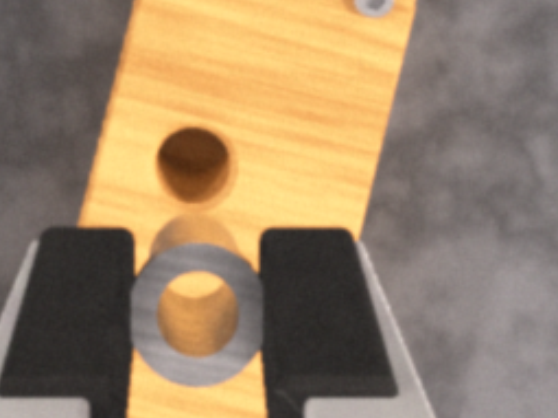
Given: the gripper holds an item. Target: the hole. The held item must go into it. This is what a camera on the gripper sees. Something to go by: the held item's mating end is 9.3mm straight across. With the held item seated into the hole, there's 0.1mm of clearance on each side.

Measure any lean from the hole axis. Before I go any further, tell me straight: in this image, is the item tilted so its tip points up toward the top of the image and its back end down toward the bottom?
No
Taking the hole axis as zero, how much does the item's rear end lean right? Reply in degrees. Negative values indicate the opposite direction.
1
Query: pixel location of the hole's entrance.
x=192, y=167
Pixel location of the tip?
x=194, y=259
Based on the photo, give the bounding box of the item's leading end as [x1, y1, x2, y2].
[148, 212, 239, 307]
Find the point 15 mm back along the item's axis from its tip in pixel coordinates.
x=197, y=302
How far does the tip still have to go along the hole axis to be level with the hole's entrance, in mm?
Unclear when looking along the axis: probably 18 to 39 mm. A look from the side would help.
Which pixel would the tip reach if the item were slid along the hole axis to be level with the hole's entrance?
x=192, y=167
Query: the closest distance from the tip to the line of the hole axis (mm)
0.0 mm
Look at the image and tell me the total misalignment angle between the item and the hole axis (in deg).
4 degrees
